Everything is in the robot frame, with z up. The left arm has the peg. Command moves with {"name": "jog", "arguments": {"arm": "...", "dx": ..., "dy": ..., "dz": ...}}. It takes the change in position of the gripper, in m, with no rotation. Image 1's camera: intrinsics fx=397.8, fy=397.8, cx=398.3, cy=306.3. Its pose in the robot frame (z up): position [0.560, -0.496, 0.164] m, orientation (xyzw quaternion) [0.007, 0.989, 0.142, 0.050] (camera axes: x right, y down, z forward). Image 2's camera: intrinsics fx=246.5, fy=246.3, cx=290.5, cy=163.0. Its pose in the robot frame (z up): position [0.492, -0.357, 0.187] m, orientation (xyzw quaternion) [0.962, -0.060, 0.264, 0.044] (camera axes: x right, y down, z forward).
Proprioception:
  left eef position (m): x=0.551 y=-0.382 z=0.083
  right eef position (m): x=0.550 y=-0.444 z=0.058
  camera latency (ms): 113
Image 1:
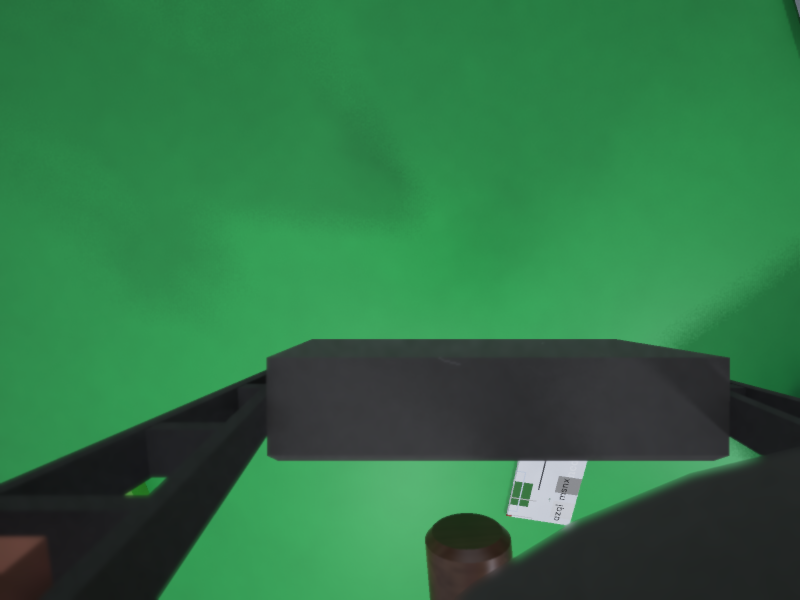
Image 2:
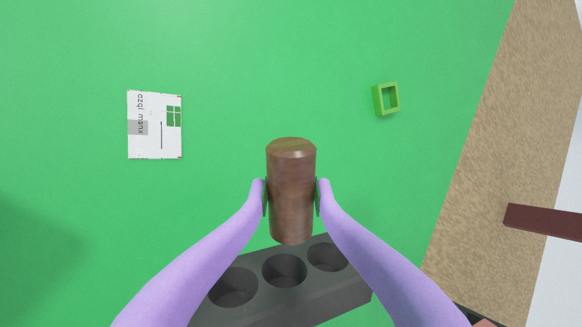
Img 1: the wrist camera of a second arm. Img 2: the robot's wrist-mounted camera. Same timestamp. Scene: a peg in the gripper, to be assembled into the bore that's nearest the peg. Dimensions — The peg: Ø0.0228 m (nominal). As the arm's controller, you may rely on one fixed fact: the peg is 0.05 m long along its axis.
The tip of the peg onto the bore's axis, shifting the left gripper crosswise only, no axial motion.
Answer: {"name": "jog", "arguments": {"arm": "left", "dx": -0.002, "dy": 0.001, "dz": -0.002}}
